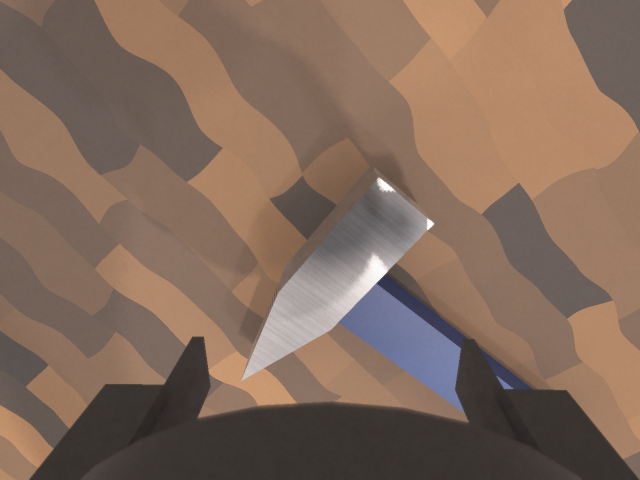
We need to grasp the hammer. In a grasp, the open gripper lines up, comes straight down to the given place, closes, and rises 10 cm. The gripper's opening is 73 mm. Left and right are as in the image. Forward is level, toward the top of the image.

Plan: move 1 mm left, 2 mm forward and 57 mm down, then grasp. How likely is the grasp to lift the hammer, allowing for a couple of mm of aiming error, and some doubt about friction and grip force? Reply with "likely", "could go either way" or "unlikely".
likely

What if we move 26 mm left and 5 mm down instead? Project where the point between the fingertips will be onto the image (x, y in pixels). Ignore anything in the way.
[247, 350]
